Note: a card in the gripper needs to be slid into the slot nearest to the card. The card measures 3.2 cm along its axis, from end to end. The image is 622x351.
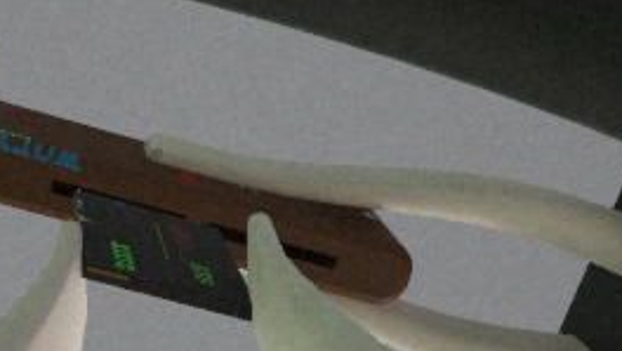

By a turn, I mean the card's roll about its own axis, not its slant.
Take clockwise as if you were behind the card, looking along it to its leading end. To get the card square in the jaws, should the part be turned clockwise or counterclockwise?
Counterclockwise

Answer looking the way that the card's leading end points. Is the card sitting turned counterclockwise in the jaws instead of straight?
No

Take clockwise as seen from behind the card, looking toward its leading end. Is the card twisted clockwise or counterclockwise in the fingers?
Clockwise

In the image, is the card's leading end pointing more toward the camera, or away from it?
Away
